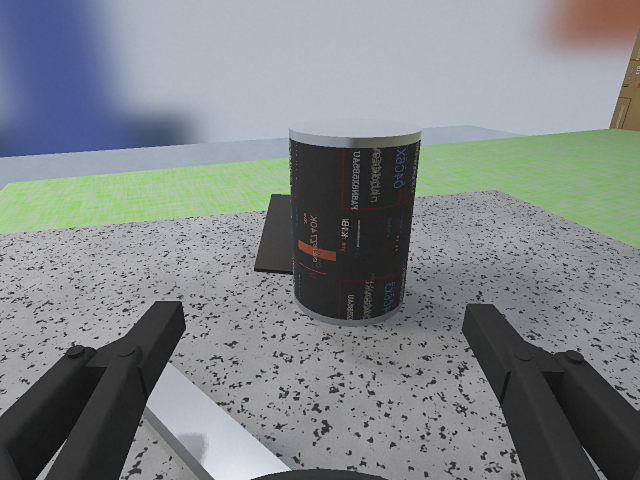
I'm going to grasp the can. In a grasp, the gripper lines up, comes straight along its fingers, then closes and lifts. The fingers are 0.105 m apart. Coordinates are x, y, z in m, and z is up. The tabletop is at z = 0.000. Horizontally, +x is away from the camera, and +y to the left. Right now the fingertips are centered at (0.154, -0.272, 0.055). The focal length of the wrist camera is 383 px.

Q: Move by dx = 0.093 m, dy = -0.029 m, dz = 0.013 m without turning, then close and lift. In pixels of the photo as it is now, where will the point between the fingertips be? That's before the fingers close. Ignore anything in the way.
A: (372, 203)

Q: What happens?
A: It's held firmly, and lifts cleanly.

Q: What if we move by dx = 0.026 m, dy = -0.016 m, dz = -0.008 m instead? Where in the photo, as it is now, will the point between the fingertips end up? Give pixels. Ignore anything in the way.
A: (358, 297)

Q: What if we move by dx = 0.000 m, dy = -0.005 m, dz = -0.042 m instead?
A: (334, 399)

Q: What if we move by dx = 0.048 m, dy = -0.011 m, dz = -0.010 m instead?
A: (345, 276)

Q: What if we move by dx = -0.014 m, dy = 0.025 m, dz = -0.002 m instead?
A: (251, 346)
